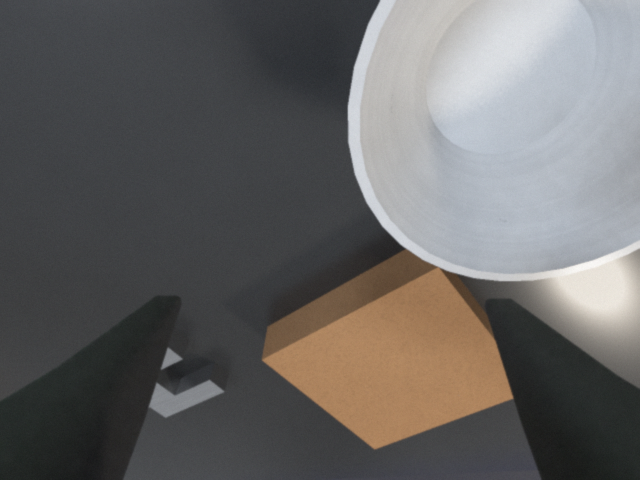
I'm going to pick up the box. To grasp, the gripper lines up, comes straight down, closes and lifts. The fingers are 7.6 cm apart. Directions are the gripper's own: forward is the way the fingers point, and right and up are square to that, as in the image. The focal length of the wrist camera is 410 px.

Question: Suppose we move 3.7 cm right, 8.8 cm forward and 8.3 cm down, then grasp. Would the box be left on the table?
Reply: Yes.

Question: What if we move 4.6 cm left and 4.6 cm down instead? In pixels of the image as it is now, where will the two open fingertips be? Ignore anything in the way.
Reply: (68, 406) and (305, 410)

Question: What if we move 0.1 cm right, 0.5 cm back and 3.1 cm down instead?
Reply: (200, 394) and (469, 398)
